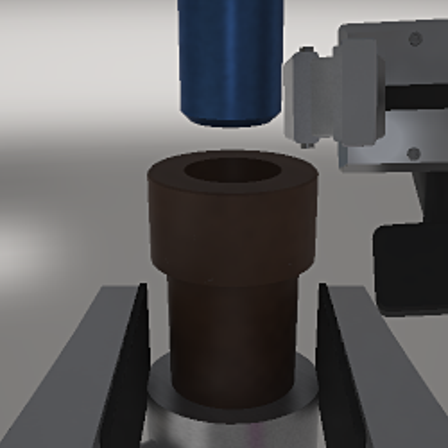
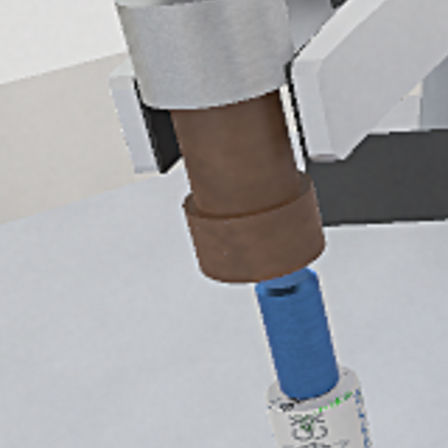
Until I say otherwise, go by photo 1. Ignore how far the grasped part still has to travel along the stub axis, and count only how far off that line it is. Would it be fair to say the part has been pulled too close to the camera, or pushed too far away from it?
pushed
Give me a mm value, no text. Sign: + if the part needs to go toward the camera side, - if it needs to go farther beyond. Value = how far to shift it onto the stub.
8.3
